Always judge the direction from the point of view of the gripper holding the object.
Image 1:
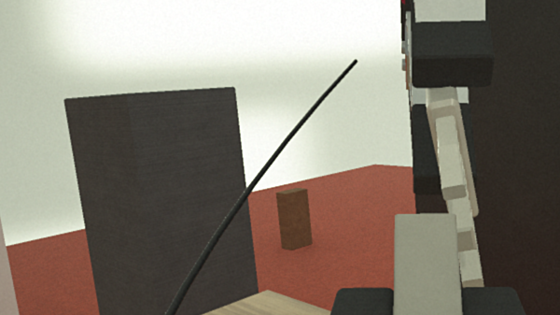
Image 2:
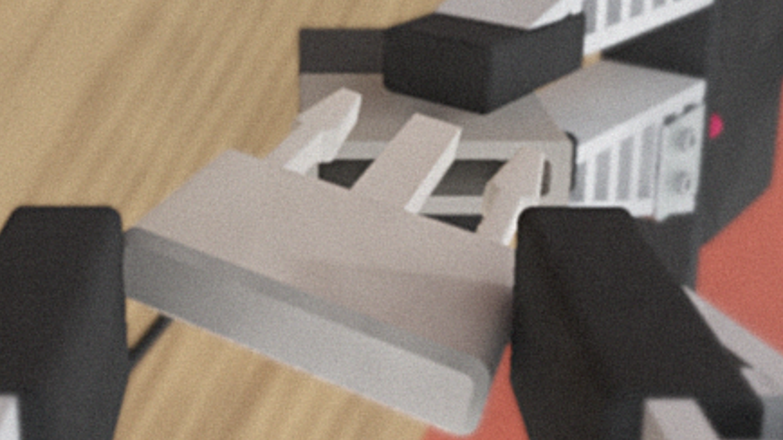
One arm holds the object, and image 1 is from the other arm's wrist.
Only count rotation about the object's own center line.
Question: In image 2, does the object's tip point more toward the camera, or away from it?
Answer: away

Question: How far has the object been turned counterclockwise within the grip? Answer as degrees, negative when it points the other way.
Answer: -11
